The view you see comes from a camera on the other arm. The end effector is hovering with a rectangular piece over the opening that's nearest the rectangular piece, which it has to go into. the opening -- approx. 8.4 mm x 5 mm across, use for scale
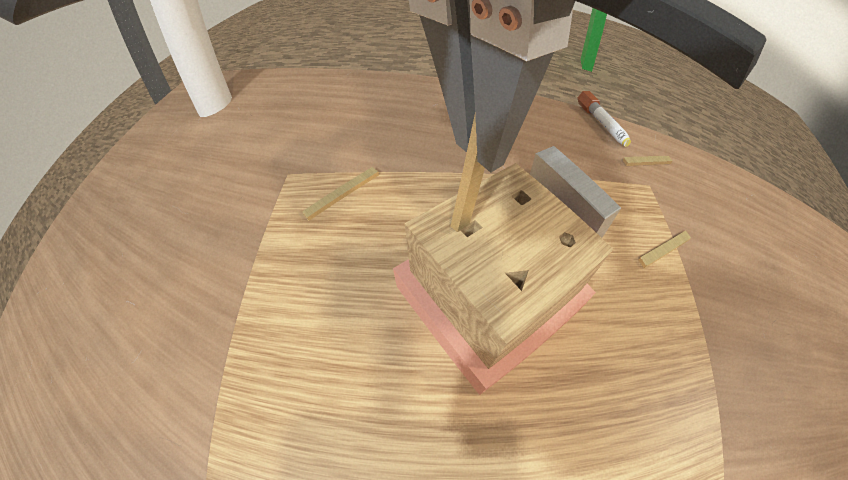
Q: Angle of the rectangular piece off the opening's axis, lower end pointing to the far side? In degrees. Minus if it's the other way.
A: -8
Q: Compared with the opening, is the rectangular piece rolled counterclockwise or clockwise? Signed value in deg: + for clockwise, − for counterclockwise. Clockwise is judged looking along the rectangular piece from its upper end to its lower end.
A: -8
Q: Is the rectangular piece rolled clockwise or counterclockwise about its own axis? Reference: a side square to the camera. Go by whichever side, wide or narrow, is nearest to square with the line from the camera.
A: Clockwise
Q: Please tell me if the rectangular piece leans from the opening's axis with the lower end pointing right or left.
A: Left
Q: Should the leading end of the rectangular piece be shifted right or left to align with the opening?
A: Right
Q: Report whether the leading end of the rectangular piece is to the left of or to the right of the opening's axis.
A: Left
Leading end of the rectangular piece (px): (459, 225)
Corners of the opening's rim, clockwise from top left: (459, 229), (475, 219), (482, 227), (467, 237)
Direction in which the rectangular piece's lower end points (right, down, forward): [-0.09, 0.66, 0.75]
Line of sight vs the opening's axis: 37 degrees
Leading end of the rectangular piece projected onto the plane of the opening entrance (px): (459, 227)
